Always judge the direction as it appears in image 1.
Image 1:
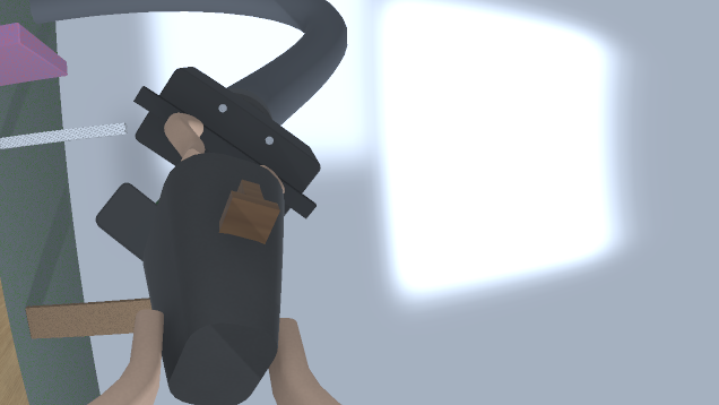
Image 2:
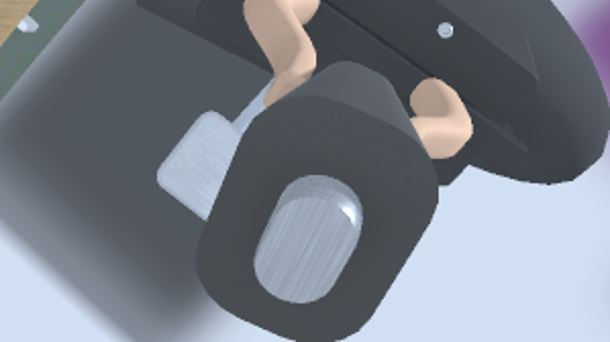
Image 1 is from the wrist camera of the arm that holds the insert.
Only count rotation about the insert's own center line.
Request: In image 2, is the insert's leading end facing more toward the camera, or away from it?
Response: toward

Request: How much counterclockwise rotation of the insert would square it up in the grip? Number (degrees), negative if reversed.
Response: 11

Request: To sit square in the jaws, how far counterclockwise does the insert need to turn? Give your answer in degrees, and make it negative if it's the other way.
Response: 11
